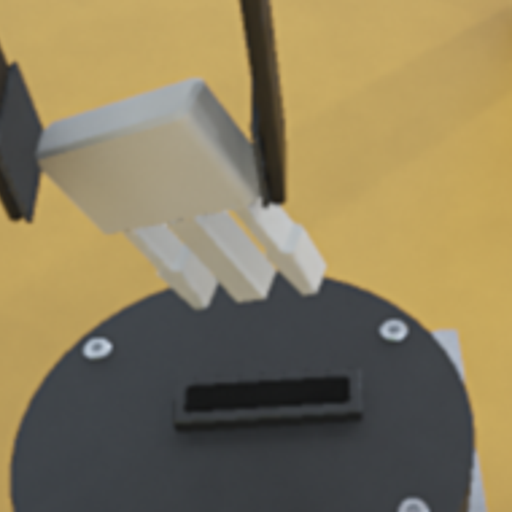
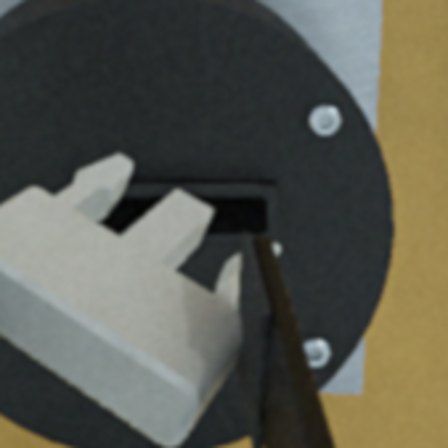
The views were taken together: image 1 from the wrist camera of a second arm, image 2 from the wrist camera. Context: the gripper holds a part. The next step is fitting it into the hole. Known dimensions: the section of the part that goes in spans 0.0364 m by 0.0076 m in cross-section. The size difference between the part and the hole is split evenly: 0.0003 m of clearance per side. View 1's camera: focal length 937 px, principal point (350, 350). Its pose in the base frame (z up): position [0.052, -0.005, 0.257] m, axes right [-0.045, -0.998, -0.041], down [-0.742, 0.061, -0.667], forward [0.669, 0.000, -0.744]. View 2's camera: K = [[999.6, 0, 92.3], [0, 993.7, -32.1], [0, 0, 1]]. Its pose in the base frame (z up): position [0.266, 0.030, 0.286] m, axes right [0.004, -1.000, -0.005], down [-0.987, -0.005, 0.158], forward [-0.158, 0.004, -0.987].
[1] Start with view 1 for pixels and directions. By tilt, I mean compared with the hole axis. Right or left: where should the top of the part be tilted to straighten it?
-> right

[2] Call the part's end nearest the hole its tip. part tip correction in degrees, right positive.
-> -26

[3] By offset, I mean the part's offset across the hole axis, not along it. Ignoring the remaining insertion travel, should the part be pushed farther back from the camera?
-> No.

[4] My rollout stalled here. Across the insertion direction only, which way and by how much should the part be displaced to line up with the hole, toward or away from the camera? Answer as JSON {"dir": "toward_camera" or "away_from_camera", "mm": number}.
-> {"dir": "toward_camera", "mm": 9.7}

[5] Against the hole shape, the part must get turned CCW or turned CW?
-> CCW

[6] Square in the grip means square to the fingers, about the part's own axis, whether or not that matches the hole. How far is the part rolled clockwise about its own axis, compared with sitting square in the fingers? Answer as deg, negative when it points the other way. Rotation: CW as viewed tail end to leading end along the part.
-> 21

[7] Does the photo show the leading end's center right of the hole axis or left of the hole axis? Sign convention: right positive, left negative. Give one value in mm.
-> 1.7

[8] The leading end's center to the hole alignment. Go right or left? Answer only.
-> Left
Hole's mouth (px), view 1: (267, 394)
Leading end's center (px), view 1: (258, 287)
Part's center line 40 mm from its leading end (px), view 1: (138, 150)
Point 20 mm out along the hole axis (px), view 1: (257, 332)
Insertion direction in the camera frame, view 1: [0.04, 0.67, 0.74]
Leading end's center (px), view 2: (188, 216)
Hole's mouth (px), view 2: (175, 215)
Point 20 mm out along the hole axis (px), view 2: (183, 259)
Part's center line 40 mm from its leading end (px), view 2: (84, 313)
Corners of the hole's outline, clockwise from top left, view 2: (83, 195), (268, 196), (267, 235), (83, 233)
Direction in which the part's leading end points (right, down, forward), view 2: [0.45, -0.12, 0.88]
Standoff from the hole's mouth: 23.4 mm
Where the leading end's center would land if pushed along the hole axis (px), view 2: (178, 168)
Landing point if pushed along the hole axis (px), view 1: (269, 360)

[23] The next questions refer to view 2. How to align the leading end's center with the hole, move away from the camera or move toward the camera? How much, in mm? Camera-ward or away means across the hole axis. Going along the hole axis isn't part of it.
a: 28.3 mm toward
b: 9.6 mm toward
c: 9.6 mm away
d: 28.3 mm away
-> c

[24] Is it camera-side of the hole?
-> Yes.

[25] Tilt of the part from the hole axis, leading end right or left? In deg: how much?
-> Right, 26°

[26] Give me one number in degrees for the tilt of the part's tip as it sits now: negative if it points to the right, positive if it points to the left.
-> -26°
